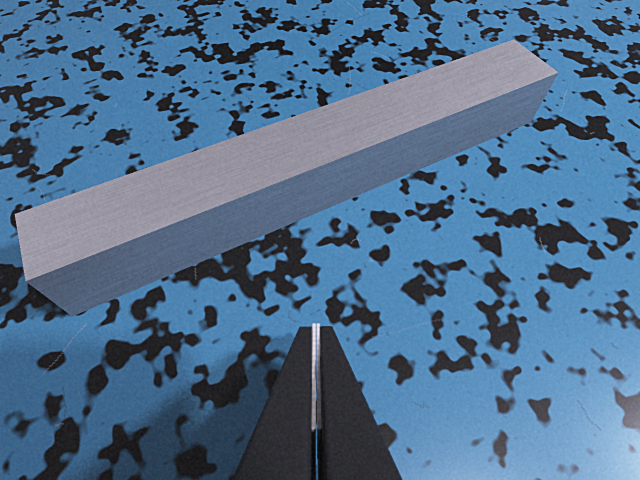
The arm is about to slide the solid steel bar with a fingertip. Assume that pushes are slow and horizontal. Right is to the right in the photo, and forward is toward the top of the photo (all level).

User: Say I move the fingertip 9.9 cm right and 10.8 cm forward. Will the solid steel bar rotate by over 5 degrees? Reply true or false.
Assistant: false

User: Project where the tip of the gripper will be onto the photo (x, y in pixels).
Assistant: (570, 75)

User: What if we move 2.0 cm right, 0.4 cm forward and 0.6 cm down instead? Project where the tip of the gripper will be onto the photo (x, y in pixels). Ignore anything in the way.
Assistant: (390, 338)

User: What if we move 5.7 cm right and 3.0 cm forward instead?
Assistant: (514, 246)
